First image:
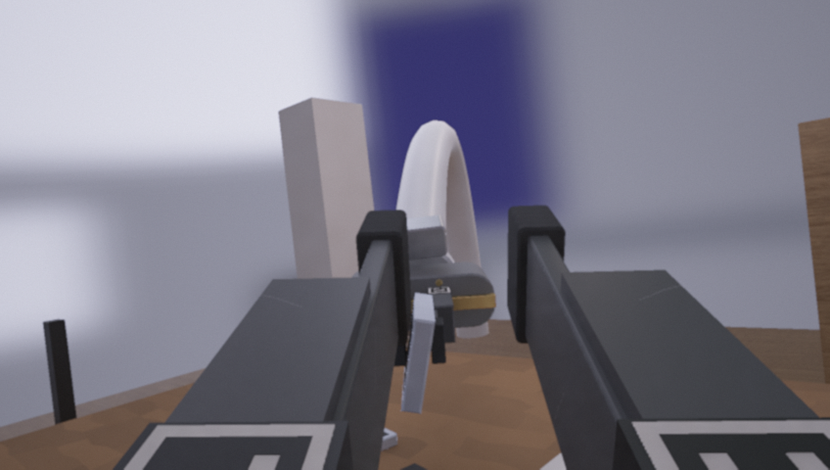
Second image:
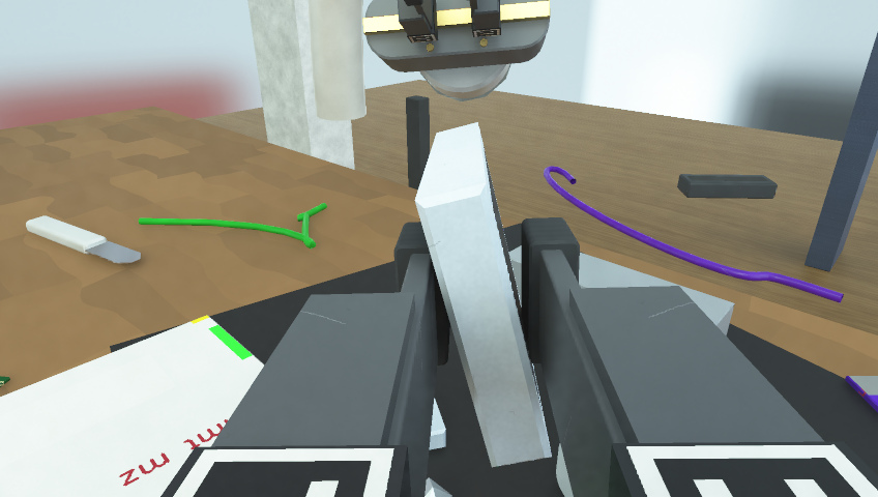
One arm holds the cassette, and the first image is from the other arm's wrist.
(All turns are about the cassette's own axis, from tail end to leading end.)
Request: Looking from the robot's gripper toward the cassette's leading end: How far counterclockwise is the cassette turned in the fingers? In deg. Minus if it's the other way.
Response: 12
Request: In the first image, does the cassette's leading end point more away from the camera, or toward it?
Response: Toward
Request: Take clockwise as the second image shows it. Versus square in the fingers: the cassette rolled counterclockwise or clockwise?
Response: Counterclockwise
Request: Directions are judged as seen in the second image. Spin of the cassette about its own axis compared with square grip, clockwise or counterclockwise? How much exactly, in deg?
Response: Counterclockwise, 12°
